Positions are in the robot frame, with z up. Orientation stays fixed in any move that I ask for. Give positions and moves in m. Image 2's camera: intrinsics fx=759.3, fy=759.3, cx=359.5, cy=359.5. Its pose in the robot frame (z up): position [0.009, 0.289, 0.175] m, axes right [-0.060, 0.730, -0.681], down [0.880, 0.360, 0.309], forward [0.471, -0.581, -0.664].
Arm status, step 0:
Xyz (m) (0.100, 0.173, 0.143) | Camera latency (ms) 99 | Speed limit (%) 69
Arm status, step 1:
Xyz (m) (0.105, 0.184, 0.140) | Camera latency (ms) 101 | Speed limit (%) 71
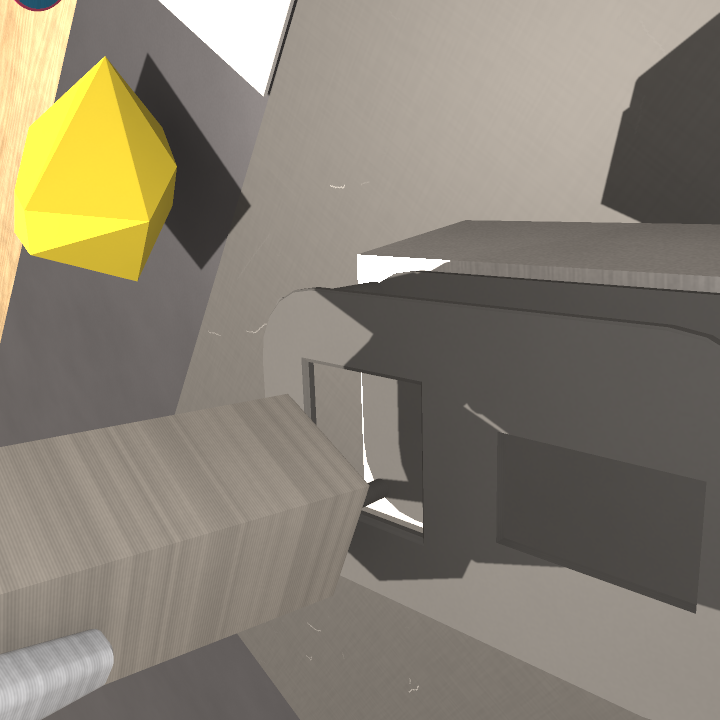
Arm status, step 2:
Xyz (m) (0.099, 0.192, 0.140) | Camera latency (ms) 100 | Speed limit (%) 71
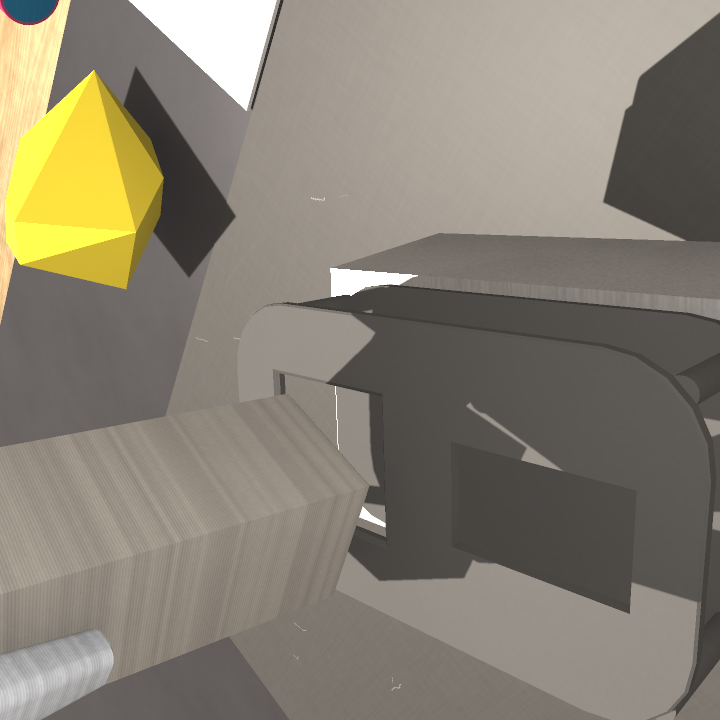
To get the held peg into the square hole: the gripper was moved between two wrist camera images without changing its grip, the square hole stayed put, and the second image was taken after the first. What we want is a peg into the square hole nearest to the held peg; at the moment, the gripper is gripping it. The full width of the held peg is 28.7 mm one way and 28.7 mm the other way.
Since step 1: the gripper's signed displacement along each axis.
(-0.006, 0.008, 0.000)
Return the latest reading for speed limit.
71%
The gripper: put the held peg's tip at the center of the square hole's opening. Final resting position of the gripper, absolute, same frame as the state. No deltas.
(0.095, 0.188, 0.133)
